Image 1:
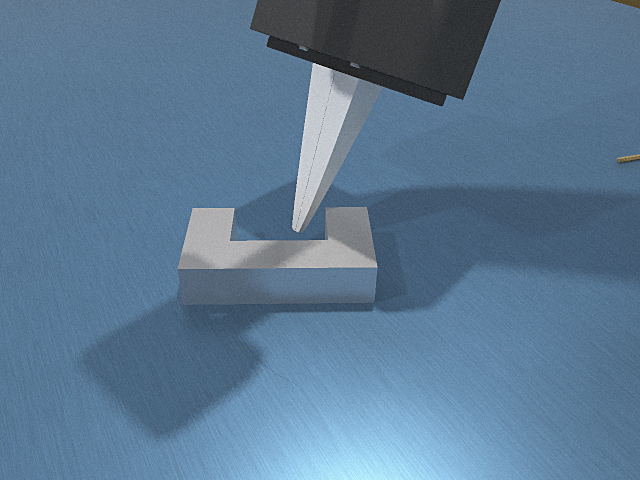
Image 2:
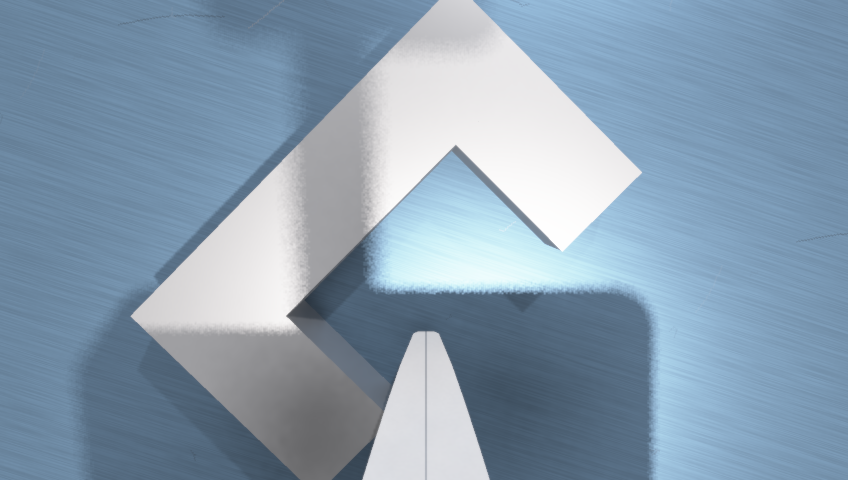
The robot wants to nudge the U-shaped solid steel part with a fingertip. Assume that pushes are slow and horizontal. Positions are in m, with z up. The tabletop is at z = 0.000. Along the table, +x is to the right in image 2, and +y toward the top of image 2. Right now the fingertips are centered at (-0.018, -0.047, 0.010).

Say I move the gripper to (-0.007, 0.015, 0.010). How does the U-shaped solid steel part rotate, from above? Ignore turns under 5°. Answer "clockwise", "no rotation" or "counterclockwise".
counterclockwise

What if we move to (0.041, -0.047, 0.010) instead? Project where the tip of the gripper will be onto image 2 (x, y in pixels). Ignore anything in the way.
(694, 337)
